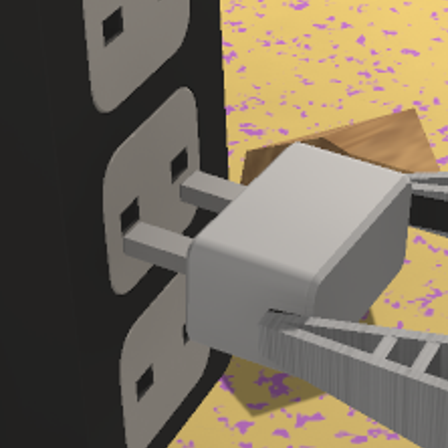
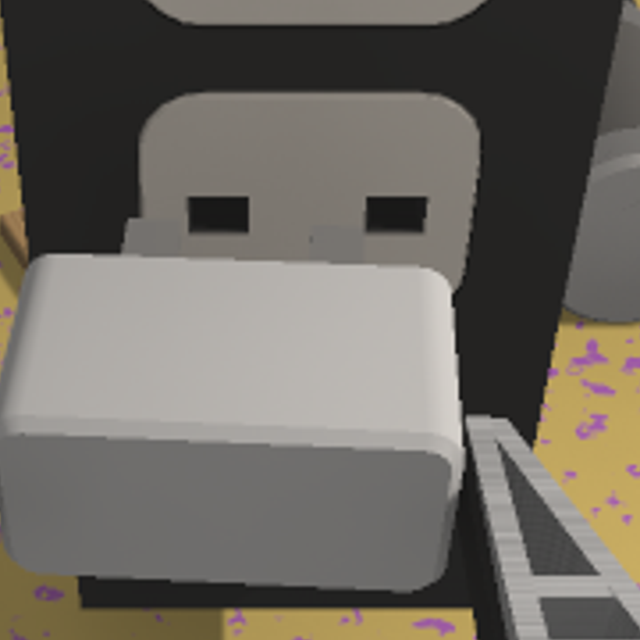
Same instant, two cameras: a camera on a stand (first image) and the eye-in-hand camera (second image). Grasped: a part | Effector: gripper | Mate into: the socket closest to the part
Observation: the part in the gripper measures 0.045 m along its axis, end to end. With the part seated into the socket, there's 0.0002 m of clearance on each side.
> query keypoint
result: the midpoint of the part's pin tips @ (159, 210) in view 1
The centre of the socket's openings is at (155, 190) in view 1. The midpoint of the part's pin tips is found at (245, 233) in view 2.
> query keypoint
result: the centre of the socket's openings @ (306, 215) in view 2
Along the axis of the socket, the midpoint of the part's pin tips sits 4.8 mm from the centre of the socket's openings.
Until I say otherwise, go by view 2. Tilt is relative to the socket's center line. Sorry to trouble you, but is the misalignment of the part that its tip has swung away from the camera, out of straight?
No

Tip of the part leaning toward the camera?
Yes

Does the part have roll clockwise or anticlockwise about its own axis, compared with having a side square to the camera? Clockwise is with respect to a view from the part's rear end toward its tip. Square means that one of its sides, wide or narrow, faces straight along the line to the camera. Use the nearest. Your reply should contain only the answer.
Anticlockwise

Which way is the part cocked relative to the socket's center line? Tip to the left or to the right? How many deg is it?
Right, 4 degrees

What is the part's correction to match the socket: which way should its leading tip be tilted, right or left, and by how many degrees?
Left, 4 degrees

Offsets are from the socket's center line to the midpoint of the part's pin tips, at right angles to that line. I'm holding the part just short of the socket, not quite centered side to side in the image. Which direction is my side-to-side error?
Leftward.

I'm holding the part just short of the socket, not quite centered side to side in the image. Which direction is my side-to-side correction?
Rightward.

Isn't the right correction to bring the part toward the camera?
No

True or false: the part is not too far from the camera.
True
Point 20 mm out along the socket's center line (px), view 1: (244, 208)
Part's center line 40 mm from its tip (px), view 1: (340, 268)
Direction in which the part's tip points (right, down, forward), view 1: [-0.91, -0.30, 0.30]
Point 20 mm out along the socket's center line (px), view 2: (314, 313)
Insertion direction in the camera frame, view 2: [0.00, -0.67, 0.74]
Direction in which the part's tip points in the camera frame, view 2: [0.06, -0.72, 0.69]
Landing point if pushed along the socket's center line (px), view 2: (244, 211)
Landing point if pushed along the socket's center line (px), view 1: (137, 205)

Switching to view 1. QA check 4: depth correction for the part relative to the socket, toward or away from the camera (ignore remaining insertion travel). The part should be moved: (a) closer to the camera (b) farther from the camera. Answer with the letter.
b

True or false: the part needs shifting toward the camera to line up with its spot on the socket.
False

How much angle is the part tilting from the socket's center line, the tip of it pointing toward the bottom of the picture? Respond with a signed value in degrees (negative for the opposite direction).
-5

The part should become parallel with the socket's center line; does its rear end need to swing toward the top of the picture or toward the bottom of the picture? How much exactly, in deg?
Up, 5 degrees

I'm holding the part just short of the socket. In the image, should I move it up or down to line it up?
up

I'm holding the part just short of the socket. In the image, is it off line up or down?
down
